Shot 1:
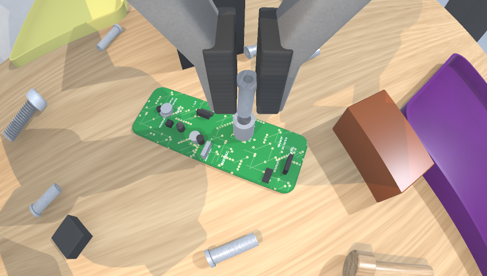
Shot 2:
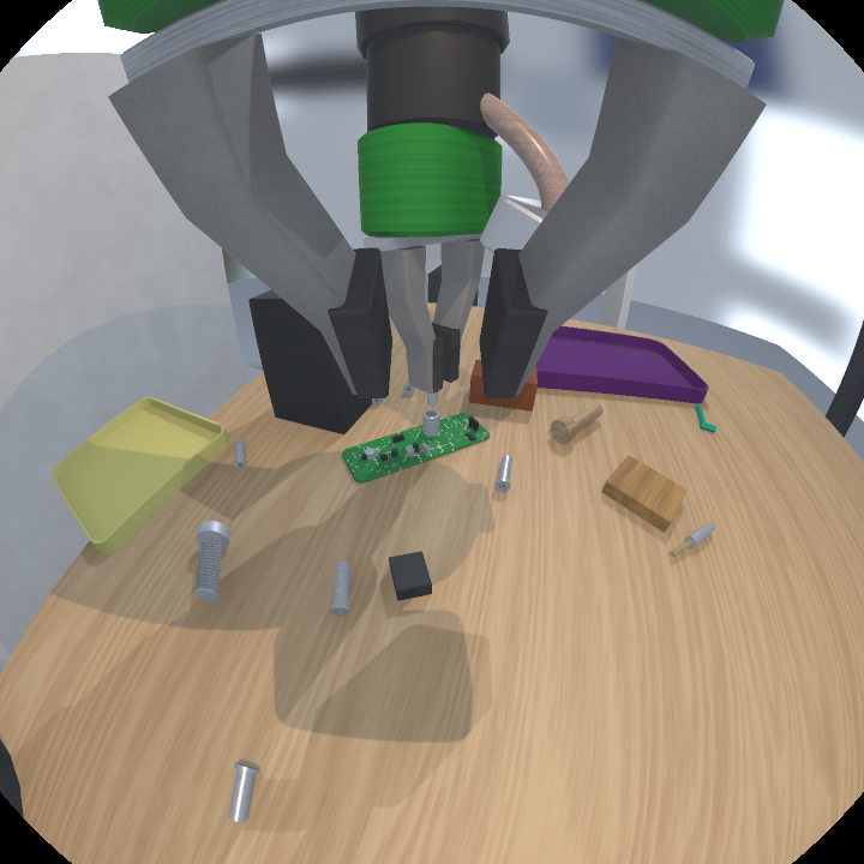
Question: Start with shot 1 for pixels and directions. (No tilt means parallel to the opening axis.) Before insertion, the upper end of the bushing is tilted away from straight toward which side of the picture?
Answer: Right
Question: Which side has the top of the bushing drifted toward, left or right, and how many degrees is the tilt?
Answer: Right, 2°
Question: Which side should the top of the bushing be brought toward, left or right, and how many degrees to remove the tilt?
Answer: Left, 2°
